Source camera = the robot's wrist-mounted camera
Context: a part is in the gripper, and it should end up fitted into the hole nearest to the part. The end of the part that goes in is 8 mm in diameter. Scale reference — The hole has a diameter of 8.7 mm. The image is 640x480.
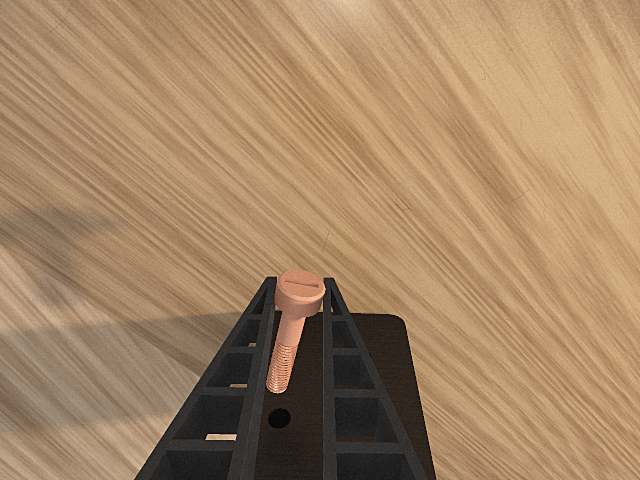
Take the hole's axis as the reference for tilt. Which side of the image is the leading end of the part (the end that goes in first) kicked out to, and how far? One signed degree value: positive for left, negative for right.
12°
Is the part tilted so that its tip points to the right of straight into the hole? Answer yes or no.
no
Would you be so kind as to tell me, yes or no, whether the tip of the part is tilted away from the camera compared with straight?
Yes
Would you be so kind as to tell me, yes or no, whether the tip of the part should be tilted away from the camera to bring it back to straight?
No
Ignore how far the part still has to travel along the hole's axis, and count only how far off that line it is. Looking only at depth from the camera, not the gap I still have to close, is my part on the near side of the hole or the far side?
It's on the far side.
